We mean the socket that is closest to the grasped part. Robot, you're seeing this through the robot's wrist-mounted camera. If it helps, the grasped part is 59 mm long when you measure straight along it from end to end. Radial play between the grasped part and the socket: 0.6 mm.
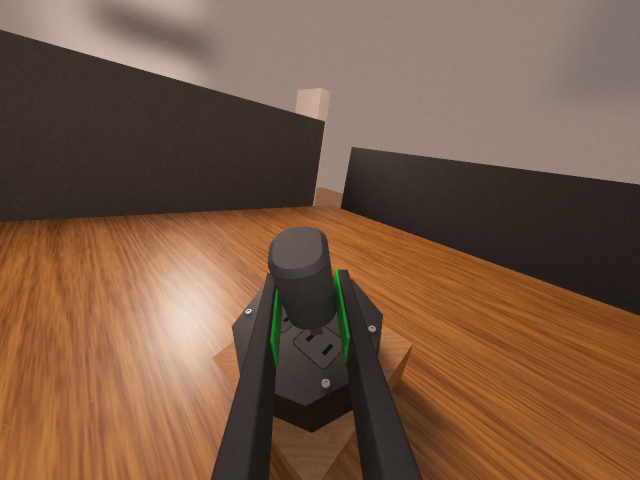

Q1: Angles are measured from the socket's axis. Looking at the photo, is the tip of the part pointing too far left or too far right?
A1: It's pointing too far right.
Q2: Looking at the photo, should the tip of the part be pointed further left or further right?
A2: It should be pointed further left.
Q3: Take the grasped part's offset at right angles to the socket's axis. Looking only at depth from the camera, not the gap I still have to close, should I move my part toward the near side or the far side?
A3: Toward the near side.
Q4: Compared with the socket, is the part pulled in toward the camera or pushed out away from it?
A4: Pushed out
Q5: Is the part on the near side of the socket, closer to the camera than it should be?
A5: No
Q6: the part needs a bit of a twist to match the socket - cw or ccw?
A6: ccw
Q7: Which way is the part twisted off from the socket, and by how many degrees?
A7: Clockwise, 43°
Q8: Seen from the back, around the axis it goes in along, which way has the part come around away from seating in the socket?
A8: Clockwise
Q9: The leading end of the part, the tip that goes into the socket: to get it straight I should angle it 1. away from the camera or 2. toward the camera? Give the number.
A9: 2
